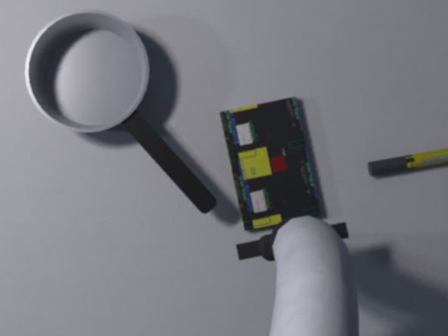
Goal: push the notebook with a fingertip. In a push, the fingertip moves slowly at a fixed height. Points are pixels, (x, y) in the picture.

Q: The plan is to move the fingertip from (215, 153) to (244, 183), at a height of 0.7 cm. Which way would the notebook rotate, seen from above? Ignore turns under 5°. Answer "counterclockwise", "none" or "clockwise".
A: counterclockwise
